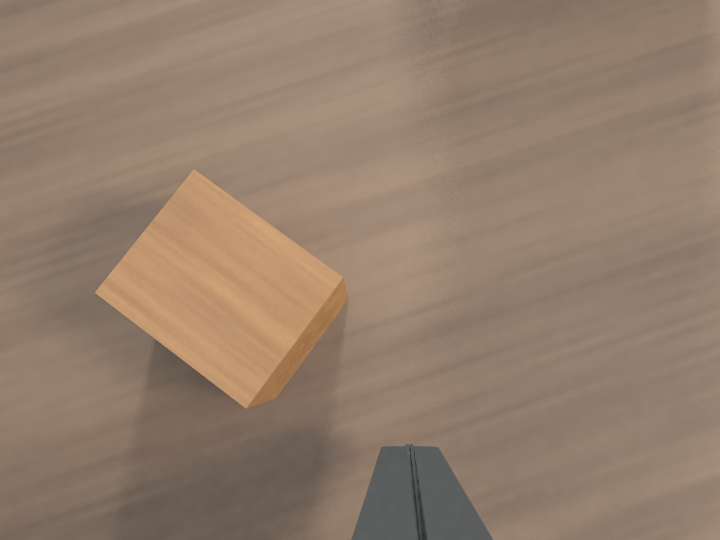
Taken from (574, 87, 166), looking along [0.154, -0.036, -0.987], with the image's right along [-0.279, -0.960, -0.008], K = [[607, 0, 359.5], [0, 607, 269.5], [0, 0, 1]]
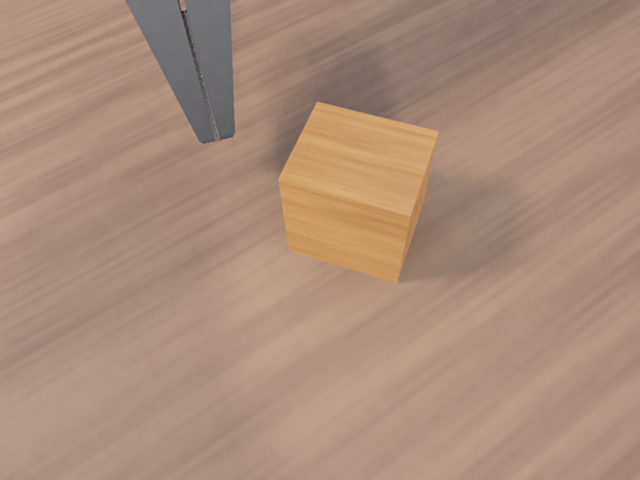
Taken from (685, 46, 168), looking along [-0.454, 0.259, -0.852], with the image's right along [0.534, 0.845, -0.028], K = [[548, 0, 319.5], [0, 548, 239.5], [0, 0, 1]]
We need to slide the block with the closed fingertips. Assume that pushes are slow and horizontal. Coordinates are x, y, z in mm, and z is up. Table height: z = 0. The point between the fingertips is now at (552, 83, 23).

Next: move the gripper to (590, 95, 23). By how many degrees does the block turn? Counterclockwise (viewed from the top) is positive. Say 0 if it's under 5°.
11

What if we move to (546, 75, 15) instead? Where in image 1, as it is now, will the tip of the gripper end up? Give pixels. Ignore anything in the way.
(446, 466)
